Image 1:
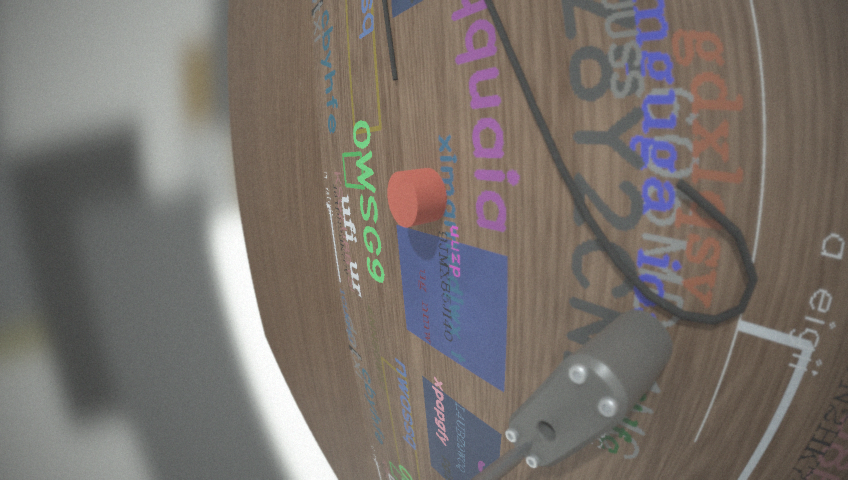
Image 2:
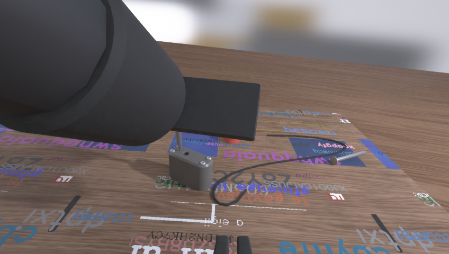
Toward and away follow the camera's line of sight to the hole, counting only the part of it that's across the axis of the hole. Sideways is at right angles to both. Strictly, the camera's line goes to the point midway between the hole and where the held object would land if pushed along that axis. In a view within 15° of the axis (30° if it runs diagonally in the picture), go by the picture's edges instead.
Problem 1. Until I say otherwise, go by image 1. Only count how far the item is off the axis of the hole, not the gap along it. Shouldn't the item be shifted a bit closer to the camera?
Yes
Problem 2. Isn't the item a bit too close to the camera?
No
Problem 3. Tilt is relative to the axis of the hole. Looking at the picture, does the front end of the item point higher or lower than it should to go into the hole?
higher
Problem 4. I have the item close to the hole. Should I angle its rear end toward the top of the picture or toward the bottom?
Top
